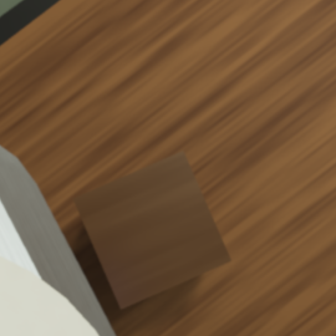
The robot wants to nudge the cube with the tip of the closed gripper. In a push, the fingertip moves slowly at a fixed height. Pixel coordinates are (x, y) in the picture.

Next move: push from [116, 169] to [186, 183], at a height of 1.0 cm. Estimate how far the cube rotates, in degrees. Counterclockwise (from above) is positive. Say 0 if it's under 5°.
-25
